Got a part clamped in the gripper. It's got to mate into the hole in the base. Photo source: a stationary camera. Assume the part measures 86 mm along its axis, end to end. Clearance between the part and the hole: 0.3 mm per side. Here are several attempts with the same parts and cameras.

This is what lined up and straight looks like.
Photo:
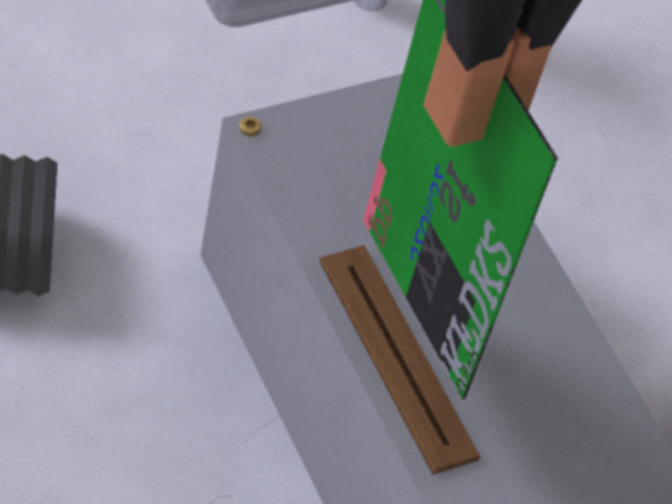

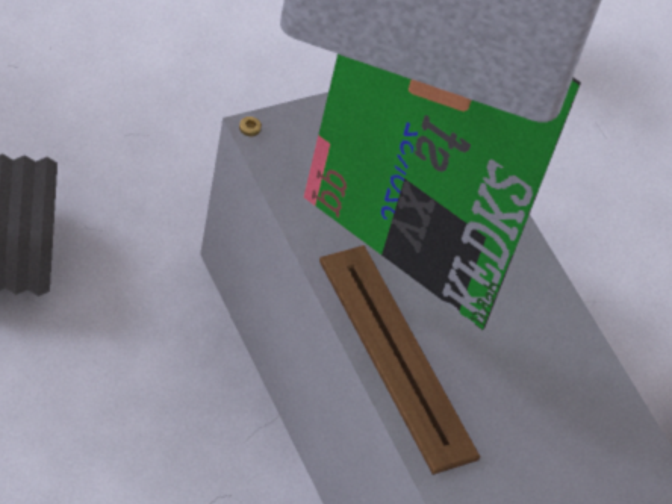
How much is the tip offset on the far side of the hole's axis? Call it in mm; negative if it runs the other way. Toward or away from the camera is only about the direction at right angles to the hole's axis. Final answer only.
+7.6

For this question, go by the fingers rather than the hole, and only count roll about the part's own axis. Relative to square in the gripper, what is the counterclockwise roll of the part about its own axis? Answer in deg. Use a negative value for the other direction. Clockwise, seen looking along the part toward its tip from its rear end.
-21

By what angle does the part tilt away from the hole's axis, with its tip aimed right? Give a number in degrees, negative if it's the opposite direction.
0
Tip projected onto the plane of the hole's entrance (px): (375, 319)

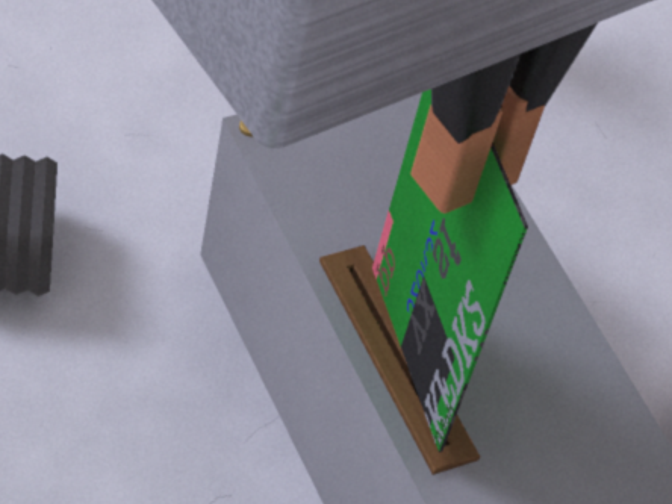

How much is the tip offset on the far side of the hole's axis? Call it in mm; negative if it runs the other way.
-2.8

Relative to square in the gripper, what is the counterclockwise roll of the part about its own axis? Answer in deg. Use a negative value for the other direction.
-16

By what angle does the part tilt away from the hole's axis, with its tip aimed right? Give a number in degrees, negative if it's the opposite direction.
0
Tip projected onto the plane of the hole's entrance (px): (403, 364)

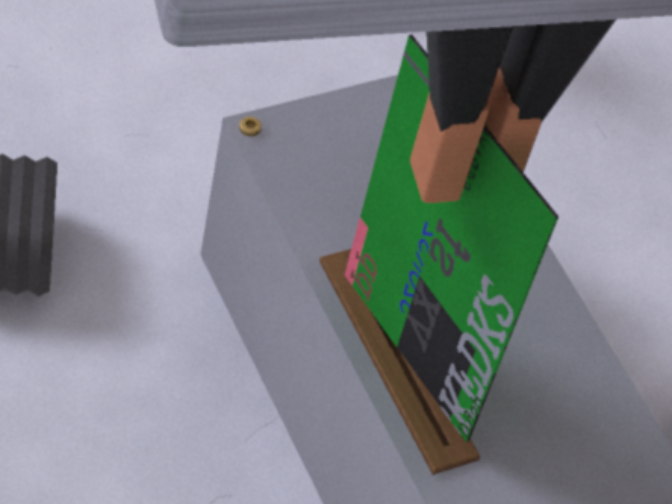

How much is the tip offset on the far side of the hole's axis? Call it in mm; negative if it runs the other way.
-1.8

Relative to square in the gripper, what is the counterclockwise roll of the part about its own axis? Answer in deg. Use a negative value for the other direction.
+20

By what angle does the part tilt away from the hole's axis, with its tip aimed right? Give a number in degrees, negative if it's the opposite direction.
0
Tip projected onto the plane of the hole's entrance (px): (403, 361)

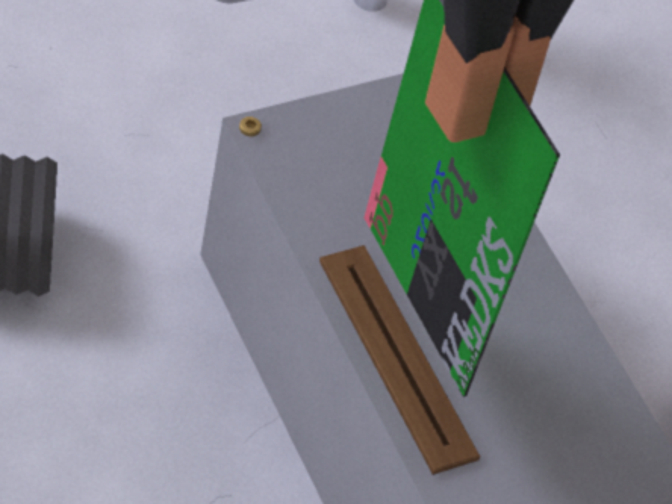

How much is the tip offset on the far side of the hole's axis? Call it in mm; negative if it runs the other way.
+0.1

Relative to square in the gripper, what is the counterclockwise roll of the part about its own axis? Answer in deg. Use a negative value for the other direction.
0

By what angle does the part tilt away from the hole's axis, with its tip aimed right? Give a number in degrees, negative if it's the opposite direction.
0
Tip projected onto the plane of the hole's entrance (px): (398, 352)

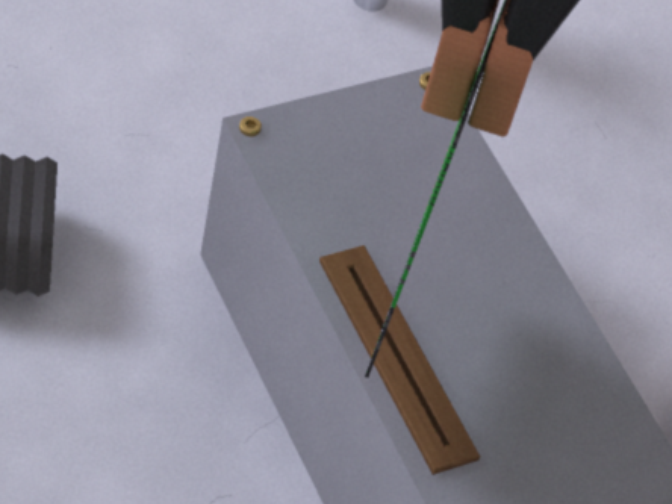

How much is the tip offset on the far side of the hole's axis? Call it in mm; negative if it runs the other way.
+1.9

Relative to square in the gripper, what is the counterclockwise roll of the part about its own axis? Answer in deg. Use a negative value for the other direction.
0

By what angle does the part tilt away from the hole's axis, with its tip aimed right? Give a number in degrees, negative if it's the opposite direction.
-2
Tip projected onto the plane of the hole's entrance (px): (382, 341)

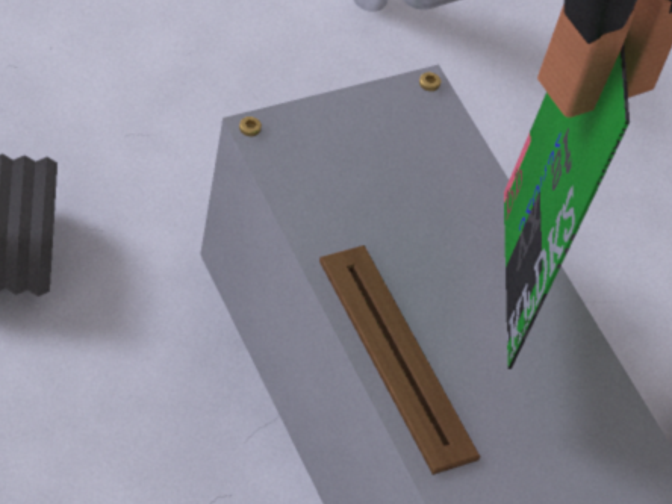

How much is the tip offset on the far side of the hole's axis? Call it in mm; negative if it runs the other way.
+20.3

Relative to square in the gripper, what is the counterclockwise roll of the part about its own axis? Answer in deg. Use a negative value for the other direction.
-31

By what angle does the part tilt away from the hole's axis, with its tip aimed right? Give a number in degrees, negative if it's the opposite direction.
-2
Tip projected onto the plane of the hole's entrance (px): (493, 315)

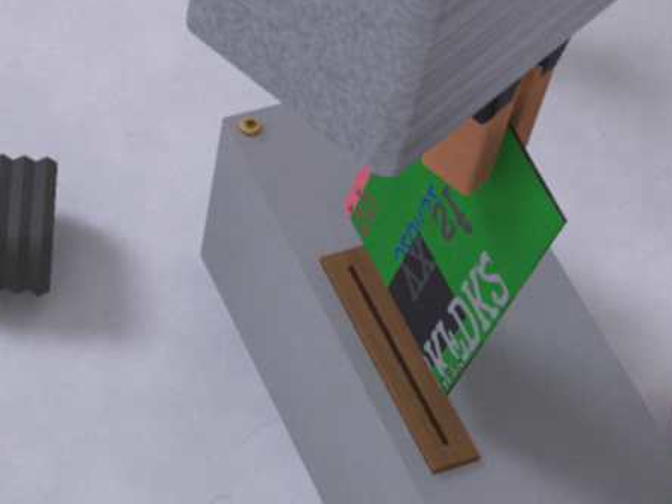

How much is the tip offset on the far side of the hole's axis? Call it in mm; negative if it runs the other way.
+6.4

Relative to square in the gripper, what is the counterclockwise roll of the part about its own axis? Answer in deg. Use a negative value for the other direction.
-19

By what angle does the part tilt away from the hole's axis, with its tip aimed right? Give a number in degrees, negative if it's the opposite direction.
-6
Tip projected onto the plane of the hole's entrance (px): (385, 326)
